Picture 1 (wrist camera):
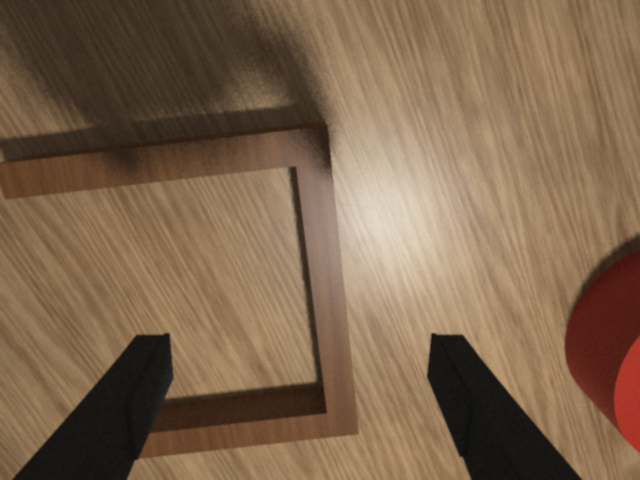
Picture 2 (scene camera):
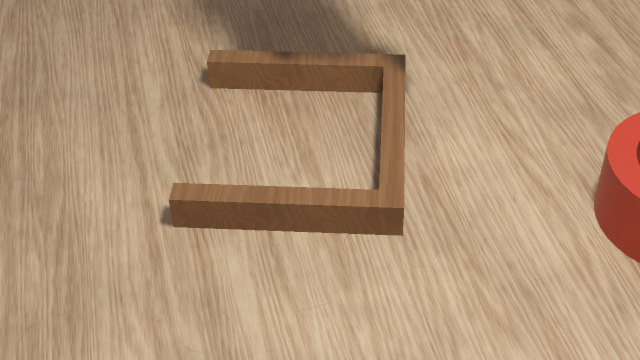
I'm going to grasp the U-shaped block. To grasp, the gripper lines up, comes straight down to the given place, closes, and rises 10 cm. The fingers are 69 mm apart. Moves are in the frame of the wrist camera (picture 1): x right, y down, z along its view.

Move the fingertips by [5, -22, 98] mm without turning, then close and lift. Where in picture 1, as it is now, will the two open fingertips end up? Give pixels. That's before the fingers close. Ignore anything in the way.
[246, 258] and [392, 259]

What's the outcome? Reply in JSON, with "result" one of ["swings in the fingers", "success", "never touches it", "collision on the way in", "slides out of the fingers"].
{"result": "never touches it"}

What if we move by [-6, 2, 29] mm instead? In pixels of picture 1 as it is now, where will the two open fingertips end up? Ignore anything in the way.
[180, 338] and [390, 338]

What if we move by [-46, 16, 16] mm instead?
[34, 397] and [265, 396]
